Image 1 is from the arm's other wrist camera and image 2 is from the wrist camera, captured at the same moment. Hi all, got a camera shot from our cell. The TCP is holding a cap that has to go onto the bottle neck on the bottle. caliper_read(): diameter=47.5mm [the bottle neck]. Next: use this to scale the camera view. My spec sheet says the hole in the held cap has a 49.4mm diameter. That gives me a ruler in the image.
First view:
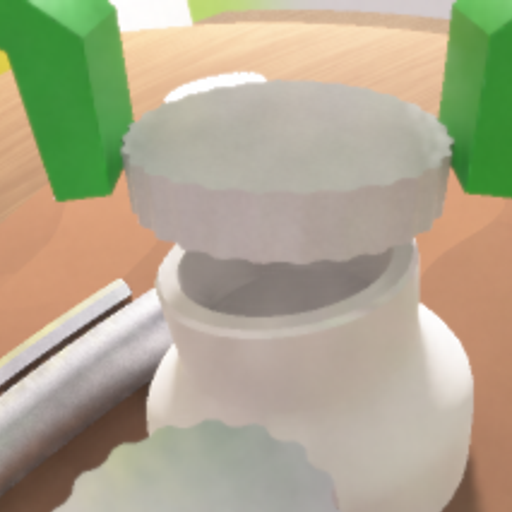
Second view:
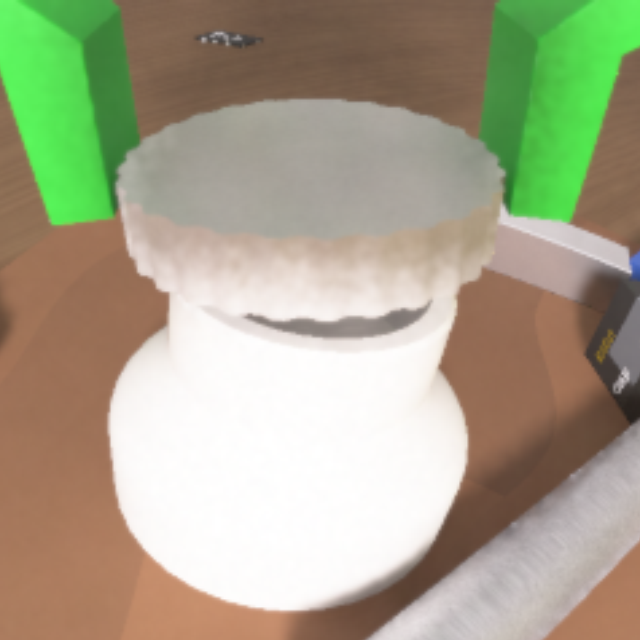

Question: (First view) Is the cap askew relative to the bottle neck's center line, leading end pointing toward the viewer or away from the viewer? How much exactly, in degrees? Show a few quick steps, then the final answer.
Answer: Leading end at (287, 183)
10 mm back along its center line: (287, 132)
If it were straight, that would be at (278, 132)
The difference has a component of 0.4 px toward the viewer
At about 2.01 px/mm, that's 0.4 / 2.01 = 0.2 mm
Its top leans asin(0.2 / 10) = 1° that way, so its leading end points away from the viewer
=> 1° away
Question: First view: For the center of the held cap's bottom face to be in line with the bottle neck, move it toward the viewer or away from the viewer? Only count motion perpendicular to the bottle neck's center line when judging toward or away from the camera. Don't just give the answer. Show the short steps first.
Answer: The first view: leading end at (287, 183), bottle neck at (283, 251)
The second view: leading end at (311, 221), bottle neck at (316, 268)
Let g be the gap along the axis, d the offset away from the first view's camera, and s the offset to the right in the first view
s ≈ 2.8 mm
In the first view it looks 12.2 mm out along the axis: 0.86 g + 0.52 d - 0.01 s = 12.2
In the second view it looks 7.1 mm out along the axis: 0.86 g - 0.51 d - 0.09 s = 7.1
Solving: g = 11.4 mm, d = 4.7 mm
=> toward
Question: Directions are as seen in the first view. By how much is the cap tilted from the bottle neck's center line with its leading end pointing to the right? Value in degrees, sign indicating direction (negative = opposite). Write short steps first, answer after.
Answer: Leading end at (287, 183)
10 mm back along its center line: (287, 132)
If it were straight, that would be at (278, 132)
The difference has a component of 8.5 px to the right
At about 6.12 px/mm, that's 8.5 / 6.12 = 1.4 mm
Its top leans asin(1.4 / 10) = 8° that way, so its leading end points to the left
=> -8
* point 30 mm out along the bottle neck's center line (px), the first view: (253, 97)
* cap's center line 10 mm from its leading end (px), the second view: (310, 162)
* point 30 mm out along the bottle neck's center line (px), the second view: (345, 101)
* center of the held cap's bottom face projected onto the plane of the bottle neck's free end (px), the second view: (301, 282)
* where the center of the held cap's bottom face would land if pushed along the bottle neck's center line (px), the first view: (296, 237)
